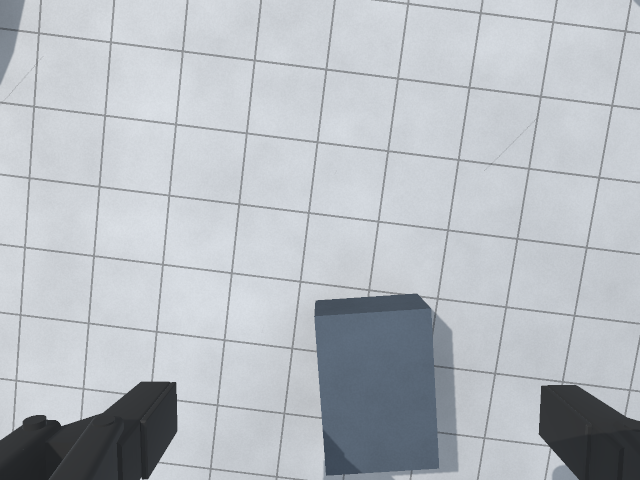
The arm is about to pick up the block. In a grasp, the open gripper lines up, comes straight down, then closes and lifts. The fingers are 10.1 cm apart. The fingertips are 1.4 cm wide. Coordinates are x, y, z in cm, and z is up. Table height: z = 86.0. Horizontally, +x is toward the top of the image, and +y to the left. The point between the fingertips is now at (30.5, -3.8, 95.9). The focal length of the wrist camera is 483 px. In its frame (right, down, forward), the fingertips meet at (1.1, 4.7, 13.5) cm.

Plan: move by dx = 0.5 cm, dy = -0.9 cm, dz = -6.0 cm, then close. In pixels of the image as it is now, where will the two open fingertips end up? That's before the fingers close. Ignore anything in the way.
(243, 328) and (495, 330)

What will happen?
The fingers miss it, and close on air.

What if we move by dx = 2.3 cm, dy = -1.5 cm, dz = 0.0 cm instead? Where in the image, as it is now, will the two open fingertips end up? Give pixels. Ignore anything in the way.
(229, 327) and (598, 330)

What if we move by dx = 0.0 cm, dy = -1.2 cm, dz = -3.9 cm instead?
(243, 358) and (524, 361)

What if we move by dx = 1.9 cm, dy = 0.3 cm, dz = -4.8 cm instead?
(206, 300) and (475, 302)

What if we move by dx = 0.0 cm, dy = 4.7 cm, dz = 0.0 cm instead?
(10, 405) and (371, 409)

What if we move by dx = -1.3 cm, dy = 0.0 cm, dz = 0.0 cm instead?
(178, 451) and (537, 455)

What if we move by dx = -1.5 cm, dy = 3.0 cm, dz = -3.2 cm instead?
(119, 407) and (409, 410)
